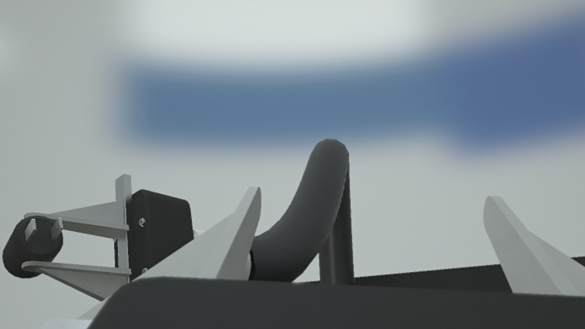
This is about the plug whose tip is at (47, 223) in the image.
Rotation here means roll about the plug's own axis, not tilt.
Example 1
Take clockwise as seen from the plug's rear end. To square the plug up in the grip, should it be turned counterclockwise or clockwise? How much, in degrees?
Counterclockwise, 8°
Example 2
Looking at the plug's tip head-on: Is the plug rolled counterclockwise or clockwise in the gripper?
Counterclockwise
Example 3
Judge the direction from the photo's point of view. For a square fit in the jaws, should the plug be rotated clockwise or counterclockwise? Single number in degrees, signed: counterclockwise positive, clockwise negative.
-8
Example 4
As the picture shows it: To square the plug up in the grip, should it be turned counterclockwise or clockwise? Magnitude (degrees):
Clockwise, 8°
